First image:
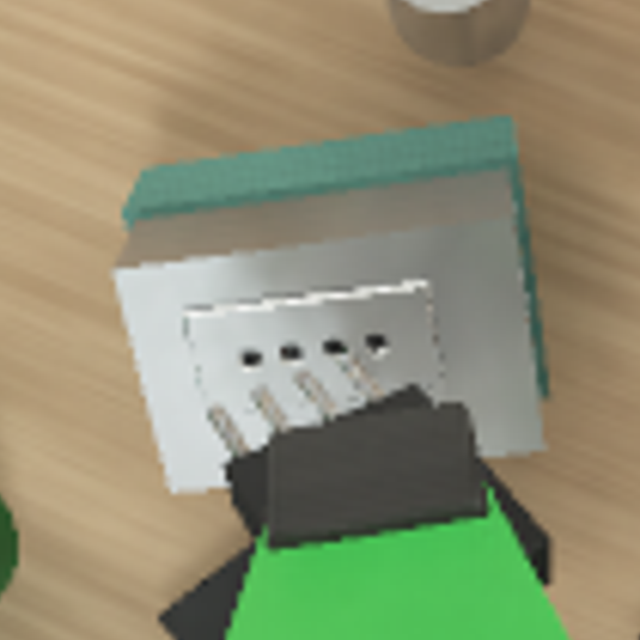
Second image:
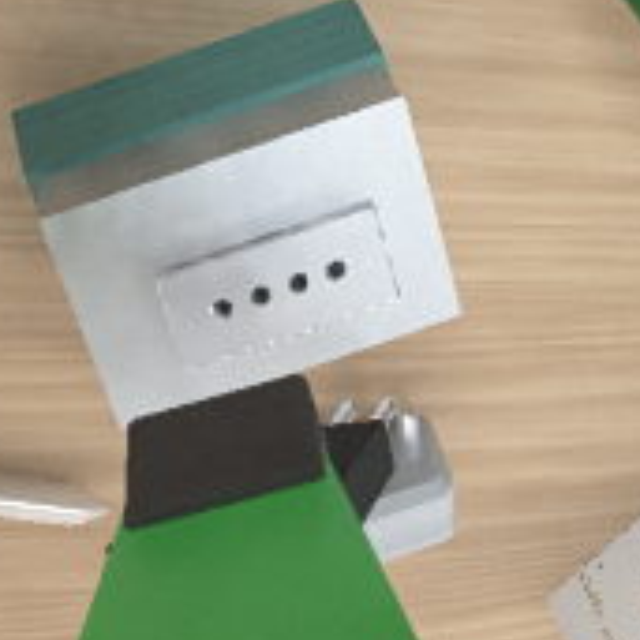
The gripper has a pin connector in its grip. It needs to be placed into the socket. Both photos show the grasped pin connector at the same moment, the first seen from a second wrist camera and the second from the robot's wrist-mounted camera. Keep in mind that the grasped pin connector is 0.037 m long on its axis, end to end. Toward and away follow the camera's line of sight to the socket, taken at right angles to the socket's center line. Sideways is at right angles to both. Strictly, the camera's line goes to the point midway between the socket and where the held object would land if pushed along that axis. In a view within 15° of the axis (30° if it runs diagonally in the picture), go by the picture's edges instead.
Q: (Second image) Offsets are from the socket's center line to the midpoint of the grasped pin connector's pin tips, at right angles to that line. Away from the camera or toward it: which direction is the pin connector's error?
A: Away from the camera.
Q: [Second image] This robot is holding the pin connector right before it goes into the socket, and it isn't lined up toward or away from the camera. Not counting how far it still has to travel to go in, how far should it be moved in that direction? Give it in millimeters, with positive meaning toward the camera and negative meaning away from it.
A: +7.2 mm
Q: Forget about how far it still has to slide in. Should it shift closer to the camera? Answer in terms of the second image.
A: Yes
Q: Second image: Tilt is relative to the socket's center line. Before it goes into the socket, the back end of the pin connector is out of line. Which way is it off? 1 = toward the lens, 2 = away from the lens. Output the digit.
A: 1
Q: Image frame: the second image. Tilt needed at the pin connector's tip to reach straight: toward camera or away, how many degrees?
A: Toward, 14°
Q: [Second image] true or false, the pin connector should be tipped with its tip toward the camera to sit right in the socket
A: true
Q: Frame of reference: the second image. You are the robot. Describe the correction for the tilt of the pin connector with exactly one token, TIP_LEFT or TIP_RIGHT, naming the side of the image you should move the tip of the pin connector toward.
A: TIP_LEFT
